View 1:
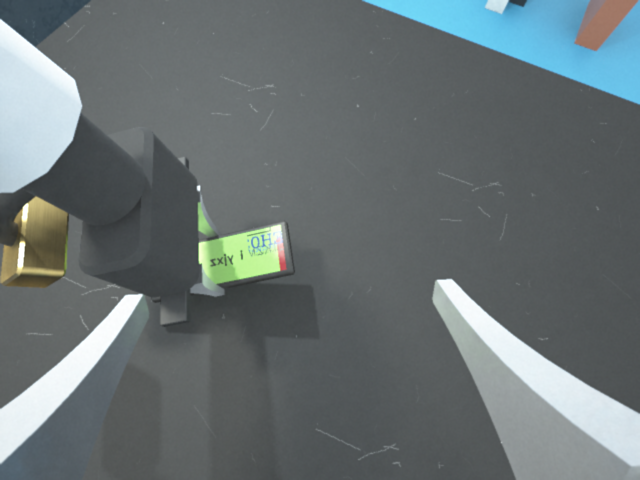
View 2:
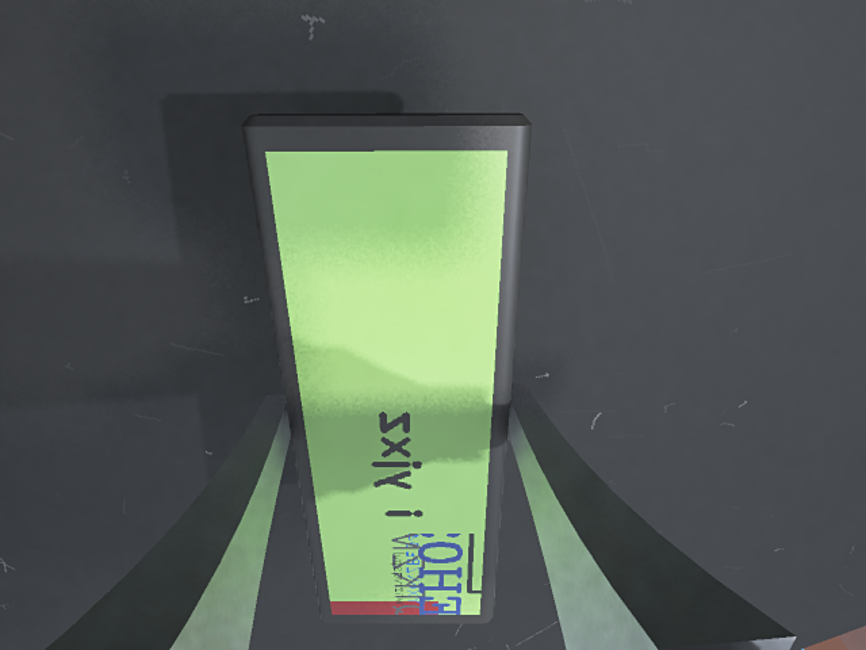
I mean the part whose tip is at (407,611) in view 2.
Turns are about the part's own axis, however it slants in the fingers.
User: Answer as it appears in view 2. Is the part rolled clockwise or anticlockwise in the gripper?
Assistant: Clockwise
